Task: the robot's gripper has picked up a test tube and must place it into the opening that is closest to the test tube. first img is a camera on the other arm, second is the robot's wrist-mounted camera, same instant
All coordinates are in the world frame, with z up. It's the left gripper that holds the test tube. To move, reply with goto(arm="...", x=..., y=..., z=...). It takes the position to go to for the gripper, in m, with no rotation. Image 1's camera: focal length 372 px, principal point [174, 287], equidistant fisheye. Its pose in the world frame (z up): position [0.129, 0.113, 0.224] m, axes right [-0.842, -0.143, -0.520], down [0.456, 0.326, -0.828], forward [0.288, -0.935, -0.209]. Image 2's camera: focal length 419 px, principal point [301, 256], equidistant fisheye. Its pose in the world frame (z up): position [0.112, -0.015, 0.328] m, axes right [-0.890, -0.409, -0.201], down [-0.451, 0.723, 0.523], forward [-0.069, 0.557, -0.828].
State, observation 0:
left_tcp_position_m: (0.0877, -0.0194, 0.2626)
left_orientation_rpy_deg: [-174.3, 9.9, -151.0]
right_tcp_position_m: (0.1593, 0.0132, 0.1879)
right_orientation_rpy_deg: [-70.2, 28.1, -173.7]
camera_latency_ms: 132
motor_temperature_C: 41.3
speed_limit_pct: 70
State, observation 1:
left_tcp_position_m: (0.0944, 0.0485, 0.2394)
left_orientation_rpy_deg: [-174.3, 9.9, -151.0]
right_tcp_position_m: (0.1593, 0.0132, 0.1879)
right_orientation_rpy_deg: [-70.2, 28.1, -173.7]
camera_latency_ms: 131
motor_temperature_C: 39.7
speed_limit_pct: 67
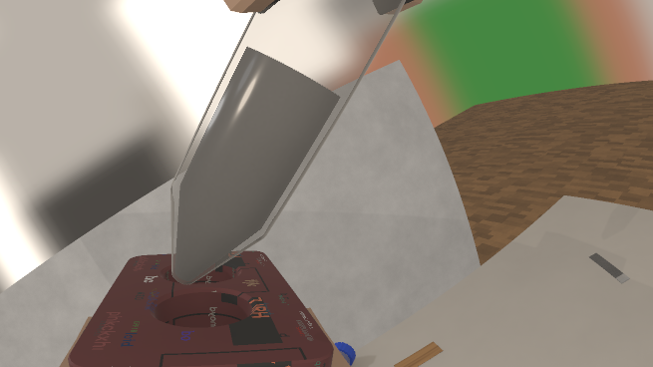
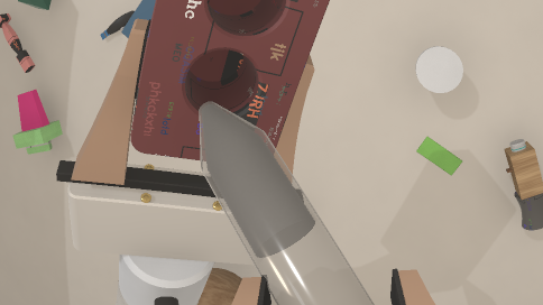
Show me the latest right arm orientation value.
[-70.2, 28.1, -173.7]
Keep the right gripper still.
goto(arm="right", x=0.1593, y=0.0132, z=0.1879)
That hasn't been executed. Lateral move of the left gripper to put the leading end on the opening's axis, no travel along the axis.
goto(arm="left", x=0.0909, y=0.0430, z=0.2375)
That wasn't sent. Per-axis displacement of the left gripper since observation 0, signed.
(0.0067, 0.0679, -0.0232)
